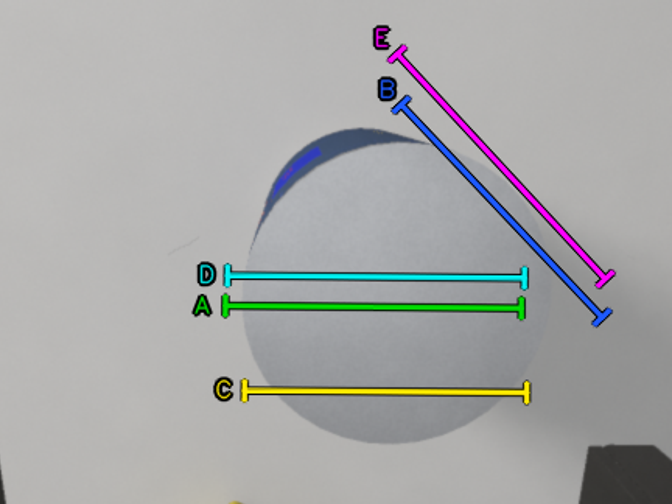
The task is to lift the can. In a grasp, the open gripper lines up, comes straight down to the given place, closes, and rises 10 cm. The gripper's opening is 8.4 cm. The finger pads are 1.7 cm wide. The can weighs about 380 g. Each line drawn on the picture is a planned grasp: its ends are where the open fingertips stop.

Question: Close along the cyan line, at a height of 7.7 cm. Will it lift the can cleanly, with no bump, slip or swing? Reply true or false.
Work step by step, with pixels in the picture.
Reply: Open fingertips: [227, 275] and [524, 278]
Way in: clear.
The fingers overlap it by 3.3 cm from their tips.
Width at the pads: 7.3 cm
Once gripped, the pads press on it head-on.
Weight: about 380 g
Center of mass: [373, 258], 0.1 cm horizontally from the middle of where it's gripped
The pads can hold that.
Answer: true
